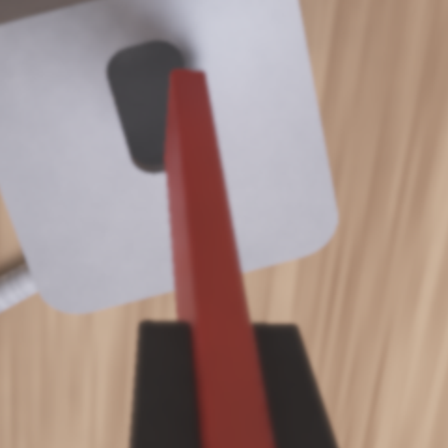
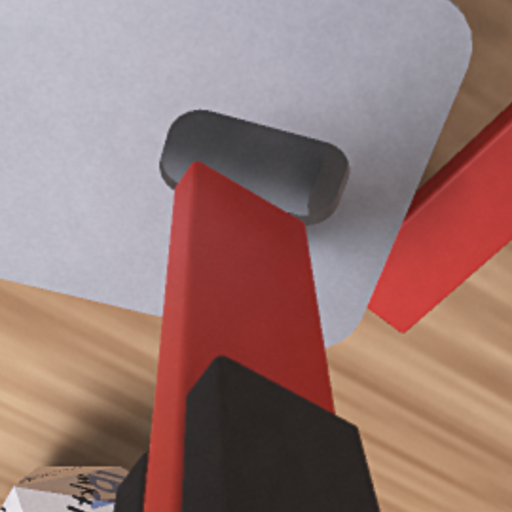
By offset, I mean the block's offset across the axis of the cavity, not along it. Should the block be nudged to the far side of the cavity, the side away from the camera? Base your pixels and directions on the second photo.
No
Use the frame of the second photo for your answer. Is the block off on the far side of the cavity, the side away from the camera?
Yes
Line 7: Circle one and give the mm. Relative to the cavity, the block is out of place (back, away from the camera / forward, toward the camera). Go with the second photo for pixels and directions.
Back, away from the camera, 4 mm
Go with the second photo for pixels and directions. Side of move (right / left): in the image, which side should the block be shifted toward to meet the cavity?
Right
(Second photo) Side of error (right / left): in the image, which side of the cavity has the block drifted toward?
Left
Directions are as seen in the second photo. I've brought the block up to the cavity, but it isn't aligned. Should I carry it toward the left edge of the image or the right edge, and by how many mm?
The right edge, 2 mm
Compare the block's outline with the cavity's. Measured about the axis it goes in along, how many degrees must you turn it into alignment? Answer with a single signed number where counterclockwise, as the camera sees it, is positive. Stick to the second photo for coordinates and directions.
+17 degrees
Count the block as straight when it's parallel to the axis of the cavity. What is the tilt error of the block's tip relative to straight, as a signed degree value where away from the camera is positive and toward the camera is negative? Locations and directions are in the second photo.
+4°
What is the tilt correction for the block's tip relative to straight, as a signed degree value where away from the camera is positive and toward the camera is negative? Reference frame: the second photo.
-4°
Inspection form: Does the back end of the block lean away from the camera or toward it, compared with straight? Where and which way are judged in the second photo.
The back end leans 4° toward the camera.
